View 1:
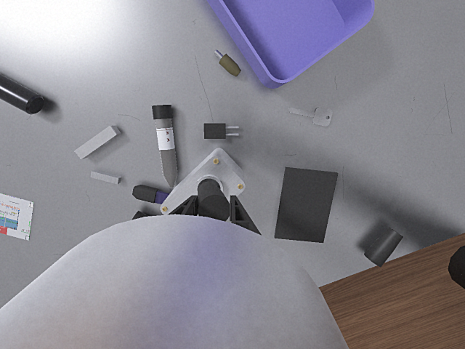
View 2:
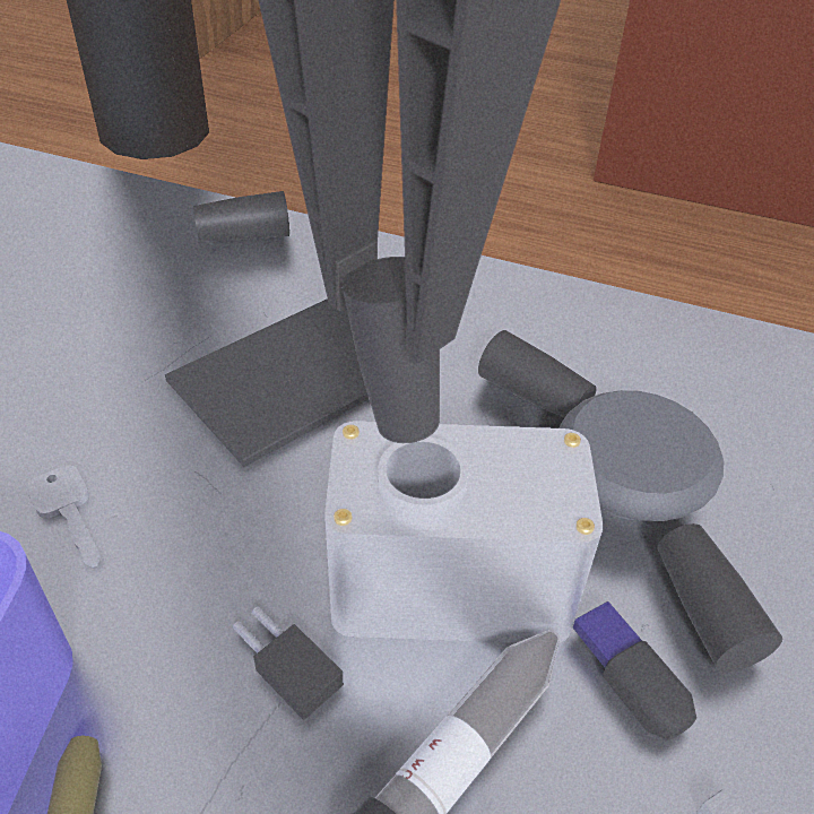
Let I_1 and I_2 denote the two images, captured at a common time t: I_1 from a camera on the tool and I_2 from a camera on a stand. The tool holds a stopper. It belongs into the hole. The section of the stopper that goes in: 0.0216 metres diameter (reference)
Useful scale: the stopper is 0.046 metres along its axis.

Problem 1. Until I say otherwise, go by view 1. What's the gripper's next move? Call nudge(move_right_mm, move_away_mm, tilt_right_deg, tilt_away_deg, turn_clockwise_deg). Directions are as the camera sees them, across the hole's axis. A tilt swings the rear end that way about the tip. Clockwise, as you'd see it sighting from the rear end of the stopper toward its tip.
nudge(0.4, 6.0, -10, 4, 0)
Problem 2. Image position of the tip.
(208, 191)
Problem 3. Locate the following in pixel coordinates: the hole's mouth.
(209, 189)
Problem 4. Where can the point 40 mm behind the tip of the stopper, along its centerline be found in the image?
(213, 207)
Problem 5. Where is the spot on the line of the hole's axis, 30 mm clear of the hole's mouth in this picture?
(205, 200)
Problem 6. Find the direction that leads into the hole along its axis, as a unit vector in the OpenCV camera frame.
[0.00, -0.24, 0.97]
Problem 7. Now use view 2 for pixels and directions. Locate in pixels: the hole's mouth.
(423, 469)
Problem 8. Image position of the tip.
(408, 423)
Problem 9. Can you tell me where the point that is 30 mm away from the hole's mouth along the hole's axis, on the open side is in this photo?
(427, 398)
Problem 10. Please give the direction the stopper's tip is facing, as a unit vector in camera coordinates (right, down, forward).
[0.12, 0.78, 0.61]
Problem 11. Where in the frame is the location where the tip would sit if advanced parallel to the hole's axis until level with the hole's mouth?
(406, 477)
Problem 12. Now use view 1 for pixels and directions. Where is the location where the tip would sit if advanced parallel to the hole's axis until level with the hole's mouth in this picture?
(210, 183)
